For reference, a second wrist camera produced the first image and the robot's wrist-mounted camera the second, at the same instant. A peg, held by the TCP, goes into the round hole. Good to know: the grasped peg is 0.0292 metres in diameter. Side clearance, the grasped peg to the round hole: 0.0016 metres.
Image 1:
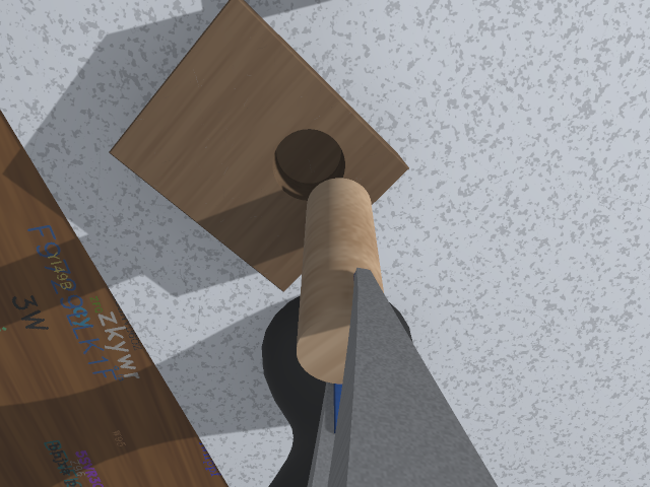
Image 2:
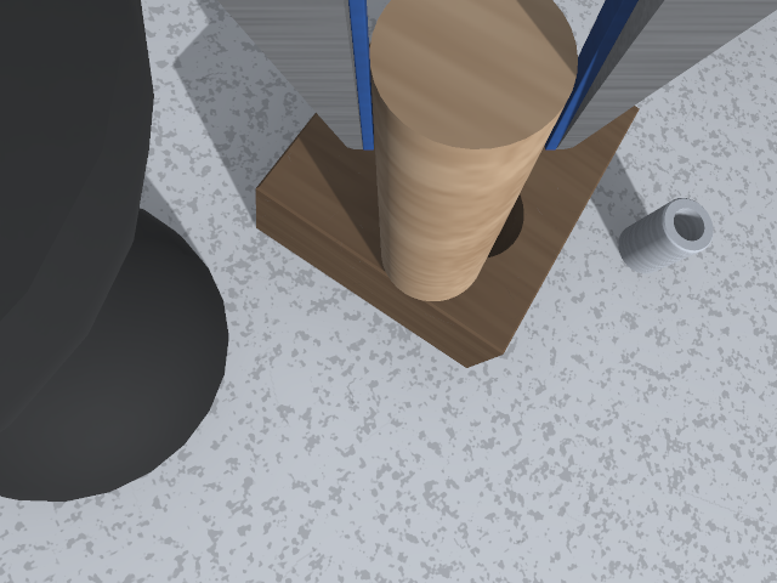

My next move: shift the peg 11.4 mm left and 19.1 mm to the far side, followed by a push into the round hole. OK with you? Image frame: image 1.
No. That move goes the wrong way. Swing the peg's back end 3° right and 12° to the near side, pivoting on its tip. Shift the peg 11.4 mm left and 19.1 mm to the near side. Then slide it straight in.

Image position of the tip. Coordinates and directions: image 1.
(339, 207)

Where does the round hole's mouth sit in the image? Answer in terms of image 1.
(308, 165)

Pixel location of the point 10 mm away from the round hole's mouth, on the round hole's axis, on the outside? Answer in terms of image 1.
(309, 171)

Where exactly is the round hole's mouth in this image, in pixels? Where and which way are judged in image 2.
(474, 207)

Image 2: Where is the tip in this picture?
(432, 251)

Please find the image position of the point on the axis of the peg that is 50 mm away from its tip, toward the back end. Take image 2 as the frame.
(448, 175)

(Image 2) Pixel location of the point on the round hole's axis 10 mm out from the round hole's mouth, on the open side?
(485, 194)

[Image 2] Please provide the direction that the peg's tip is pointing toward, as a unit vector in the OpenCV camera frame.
[0.00, 0.23, 0.97]

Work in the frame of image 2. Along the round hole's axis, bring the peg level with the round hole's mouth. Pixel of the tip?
(427, 256)

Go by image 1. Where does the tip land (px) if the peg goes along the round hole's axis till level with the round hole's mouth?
(338, 203)

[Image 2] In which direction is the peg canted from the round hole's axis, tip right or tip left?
Right

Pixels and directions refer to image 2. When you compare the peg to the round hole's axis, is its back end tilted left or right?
Left
